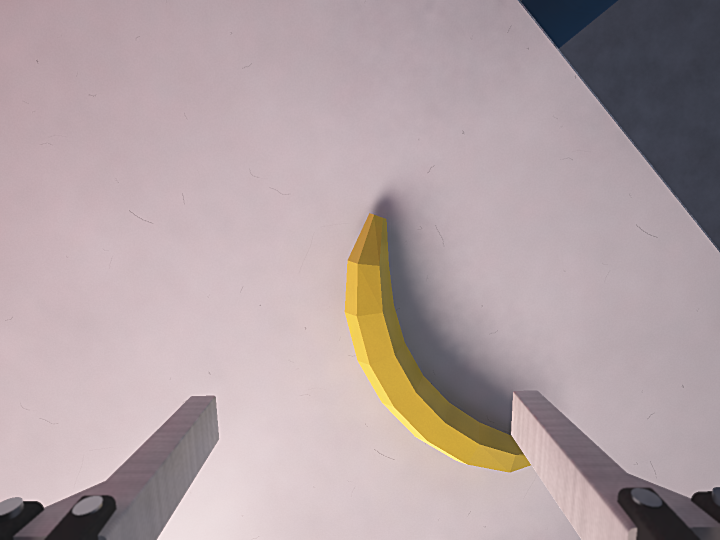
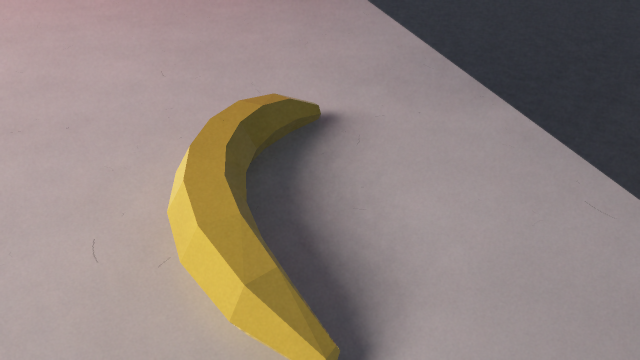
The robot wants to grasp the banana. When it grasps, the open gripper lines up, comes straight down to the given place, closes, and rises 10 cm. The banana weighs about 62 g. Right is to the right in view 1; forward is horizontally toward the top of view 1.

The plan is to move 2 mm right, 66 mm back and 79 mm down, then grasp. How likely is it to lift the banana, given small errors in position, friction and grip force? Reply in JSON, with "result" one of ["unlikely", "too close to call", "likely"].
{"result": "unlikely"}

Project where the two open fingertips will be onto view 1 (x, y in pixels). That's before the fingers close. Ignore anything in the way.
[283, 450] and [451, 447]
